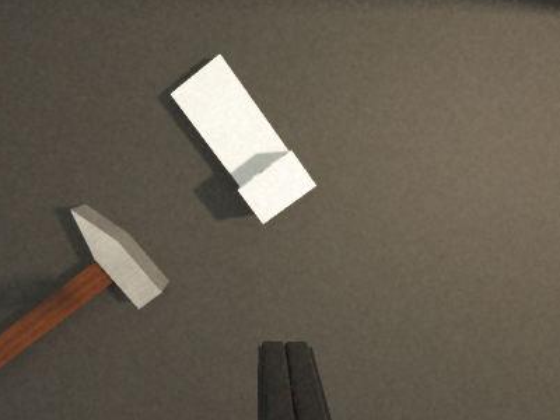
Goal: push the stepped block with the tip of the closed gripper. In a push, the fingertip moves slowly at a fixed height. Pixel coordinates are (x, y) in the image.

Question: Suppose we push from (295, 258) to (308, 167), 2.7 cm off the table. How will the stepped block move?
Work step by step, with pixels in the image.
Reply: In the image, it goes mostly up.
The center of mass is at (253, 153).
The push's line passes right of the center of mass.
Pushing up, right of the center of mass, turns it counterclockwise.
Answer: It slides, and turns counterclockwise by about 20° (seen from above).
